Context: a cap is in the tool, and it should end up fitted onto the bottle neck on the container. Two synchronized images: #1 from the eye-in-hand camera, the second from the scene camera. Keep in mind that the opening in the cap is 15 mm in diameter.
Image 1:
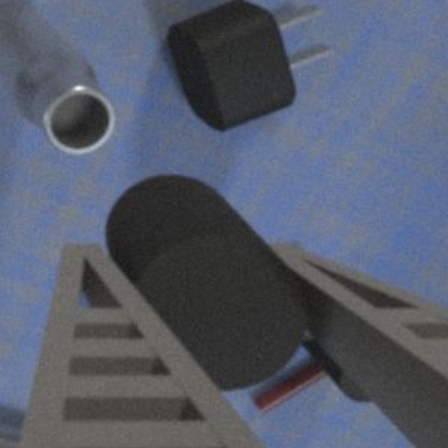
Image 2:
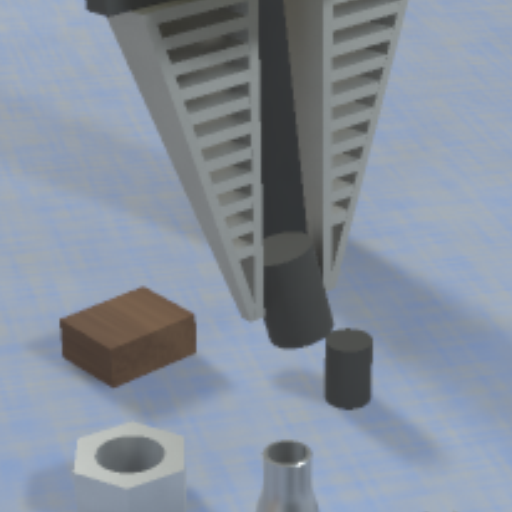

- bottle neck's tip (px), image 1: [80, 121]
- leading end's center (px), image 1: [170, 234]
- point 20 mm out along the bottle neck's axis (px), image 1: [110, 161]
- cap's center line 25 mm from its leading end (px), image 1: [214, 309]
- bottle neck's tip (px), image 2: [287, 452]
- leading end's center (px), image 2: [301, 331]
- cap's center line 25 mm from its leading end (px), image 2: [279, 253]
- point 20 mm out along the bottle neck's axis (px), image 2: [287, 393]
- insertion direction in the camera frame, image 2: [-0.01, 0.82, 0.57]
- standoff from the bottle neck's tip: 40.4 mm
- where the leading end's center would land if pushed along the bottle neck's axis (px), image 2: [301, 453]
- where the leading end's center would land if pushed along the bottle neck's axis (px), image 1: [93, 135]
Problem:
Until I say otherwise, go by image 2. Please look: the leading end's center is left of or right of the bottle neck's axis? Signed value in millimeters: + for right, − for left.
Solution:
4.2
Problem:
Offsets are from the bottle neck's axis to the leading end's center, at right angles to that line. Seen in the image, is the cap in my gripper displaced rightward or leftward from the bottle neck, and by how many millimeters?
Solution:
Rightward, 4.2 mm
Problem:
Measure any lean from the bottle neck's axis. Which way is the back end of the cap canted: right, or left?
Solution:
It's canted left.
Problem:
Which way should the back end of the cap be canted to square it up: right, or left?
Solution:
It should be canted right.
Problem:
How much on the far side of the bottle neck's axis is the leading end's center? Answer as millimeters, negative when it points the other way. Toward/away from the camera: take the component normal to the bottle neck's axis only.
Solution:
-0.4
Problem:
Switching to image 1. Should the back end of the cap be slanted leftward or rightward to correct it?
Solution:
It should be slanted rightward.
